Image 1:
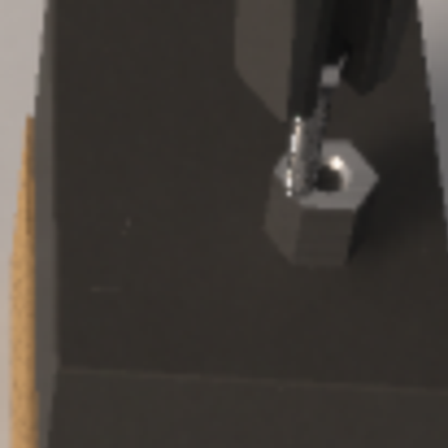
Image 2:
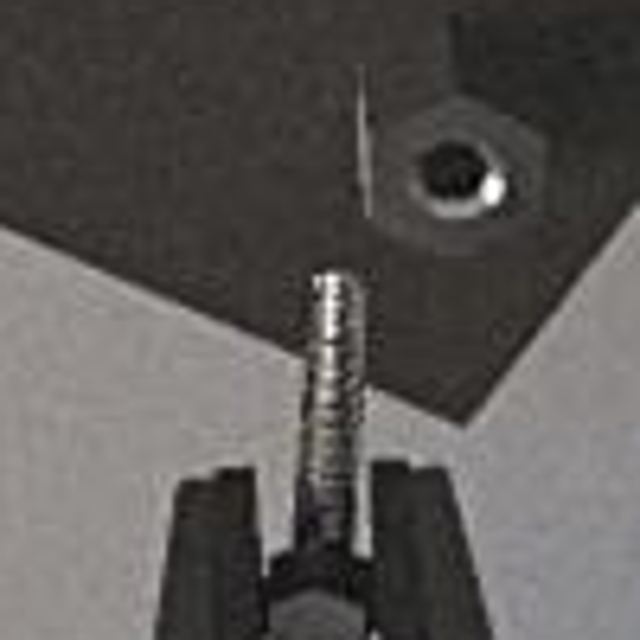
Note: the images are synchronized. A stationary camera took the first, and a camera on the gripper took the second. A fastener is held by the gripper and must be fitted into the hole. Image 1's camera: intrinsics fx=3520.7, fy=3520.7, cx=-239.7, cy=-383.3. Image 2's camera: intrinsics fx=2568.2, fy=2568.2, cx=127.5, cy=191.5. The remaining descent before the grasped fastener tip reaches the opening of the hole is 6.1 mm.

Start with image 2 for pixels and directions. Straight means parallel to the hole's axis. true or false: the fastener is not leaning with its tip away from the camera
true
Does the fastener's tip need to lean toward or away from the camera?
It needs to lean away from the camera.
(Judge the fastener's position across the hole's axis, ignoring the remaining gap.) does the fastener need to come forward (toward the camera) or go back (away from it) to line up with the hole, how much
forward, 3.7 mm
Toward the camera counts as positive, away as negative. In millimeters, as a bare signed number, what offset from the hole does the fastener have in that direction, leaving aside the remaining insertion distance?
-3.7
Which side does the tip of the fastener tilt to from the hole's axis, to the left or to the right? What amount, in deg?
6° right
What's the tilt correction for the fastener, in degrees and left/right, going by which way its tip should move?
6° left
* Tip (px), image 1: (300, 185)
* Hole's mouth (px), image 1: (326, 174)
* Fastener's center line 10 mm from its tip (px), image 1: (307, 138)
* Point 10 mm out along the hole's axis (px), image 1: (335, 120)
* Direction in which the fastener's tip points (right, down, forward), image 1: [0.01, 0.70, 0.72]
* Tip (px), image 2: (340, 291)
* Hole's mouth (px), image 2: (455, 179)
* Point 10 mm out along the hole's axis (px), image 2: (468, 266)
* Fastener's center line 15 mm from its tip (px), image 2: (329, 453)
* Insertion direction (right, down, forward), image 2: [0.02, -0.55, 0.83]
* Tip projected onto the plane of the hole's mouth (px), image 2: (336, 238)
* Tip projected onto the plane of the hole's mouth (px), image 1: (294, 218)
